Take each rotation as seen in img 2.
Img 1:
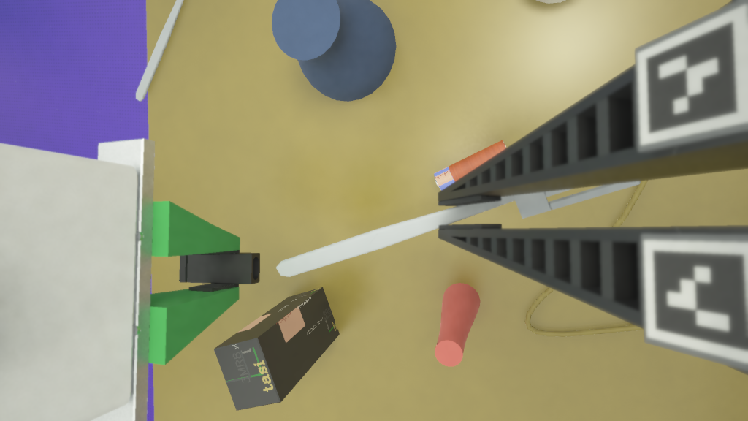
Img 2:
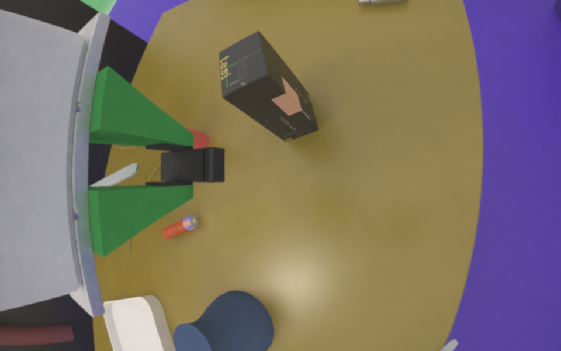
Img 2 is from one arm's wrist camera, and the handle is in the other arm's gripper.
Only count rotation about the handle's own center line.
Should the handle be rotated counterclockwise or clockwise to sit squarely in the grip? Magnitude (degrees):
Counterclockwise, 29°

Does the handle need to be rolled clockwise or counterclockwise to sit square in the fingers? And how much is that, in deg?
Counterclockwise, 29°

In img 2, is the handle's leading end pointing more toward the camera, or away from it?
Toward
